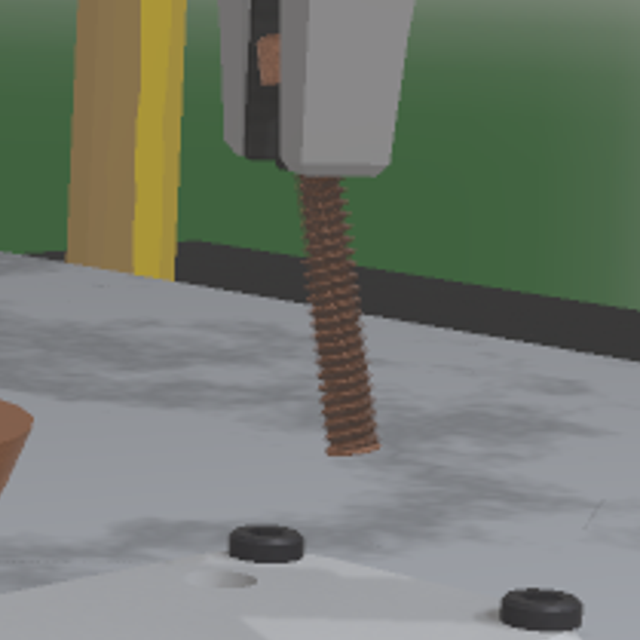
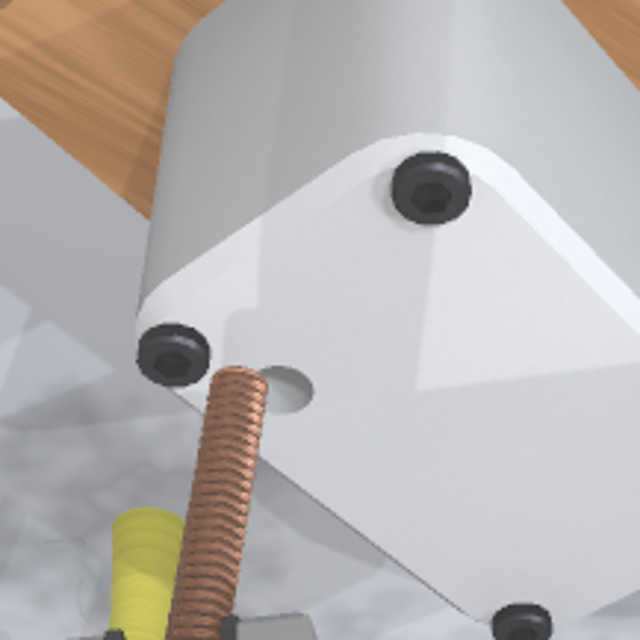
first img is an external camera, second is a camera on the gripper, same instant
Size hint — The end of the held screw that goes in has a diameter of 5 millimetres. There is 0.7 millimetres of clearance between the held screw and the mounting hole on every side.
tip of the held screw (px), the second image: [239, 381]
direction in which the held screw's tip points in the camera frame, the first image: [0.13, 0.99, -0.08]
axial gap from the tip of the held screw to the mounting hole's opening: 10.4 mm
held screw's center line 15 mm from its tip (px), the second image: [214, 534]
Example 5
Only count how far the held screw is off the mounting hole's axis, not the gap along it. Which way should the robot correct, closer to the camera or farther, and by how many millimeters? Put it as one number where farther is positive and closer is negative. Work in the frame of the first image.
-4.2 mm
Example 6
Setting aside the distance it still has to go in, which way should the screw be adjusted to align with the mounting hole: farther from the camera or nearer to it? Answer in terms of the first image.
Nearer
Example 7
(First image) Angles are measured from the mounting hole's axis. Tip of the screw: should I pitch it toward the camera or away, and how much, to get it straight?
Away, 4°
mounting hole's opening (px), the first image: [219, 579]
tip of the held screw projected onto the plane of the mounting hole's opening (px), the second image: [246, 299]
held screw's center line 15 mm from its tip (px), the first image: [331, 276]
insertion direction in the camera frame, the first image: [-0.04, 1.00, -0.02]
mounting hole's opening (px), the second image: [279, 390]
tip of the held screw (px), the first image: [353, 452]
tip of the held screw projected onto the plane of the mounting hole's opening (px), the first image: [348, 573]
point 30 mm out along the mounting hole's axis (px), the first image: [234, 222]
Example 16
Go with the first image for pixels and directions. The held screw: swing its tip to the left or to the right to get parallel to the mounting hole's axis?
left
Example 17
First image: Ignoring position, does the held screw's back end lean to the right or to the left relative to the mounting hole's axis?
left
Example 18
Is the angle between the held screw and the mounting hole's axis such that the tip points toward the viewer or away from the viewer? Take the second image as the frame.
toward
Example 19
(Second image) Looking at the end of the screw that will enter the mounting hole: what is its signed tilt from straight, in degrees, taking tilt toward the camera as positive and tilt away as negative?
10°
